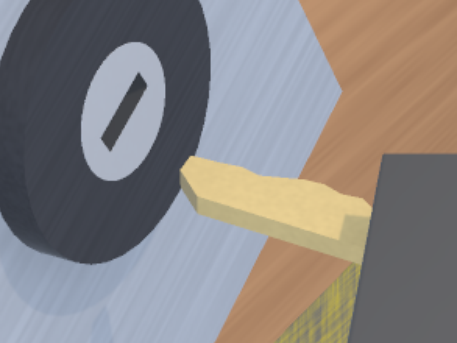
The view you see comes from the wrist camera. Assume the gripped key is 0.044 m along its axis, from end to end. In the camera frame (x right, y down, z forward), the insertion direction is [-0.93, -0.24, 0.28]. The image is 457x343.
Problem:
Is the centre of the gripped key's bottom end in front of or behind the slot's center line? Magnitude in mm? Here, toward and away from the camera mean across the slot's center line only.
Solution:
behind, 1.4 mm
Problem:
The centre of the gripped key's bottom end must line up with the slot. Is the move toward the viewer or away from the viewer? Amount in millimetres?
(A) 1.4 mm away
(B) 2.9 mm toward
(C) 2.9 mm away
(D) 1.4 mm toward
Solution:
D
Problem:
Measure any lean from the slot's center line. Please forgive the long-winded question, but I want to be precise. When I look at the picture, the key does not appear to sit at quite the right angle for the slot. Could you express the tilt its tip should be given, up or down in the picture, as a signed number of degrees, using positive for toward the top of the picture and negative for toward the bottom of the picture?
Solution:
-3°
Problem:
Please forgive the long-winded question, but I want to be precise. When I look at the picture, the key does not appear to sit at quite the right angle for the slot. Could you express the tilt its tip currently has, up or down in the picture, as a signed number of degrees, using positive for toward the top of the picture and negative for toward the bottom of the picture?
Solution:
+3°
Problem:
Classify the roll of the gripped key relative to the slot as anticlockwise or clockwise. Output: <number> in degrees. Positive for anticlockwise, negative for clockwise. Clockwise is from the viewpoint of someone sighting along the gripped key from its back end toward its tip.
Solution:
-21
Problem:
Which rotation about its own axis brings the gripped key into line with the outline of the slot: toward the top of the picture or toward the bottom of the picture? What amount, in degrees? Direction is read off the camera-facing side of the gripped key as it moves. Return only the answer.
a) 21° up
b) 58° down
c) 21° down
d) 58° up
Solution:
c
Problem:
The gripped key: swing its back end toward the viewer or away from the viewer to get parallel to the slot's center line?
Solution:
toward
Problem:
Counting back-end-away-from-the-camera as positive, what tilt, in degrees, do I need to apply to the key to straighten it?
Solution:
-11 degrees
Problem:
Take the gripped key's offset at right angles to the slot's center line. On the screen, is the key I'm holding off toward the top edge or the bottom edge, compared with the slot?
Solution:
bottom
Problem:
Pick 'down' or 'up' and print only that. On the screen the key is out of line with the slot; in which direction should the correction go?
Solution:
up
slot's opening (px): x=124, y=111
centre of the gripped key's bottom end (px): x=185, y=171
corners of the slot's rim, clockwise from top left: x=138, y=71, x=147, y=86, x=110, y=152, x=100, y=138
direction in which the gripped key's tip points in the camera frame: [-0.95, -0.29, 0.10]
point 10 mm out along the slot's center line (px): x=214, y=134
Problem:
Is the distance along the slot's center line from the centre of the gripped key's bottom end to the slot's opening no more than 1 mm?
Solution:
no
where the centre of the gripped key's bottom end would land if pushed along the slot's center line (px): x=121, y=154
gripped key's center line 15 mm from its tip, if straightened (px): x=324, y=207
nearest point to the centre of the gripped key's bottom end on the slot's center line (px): x=189, y=128
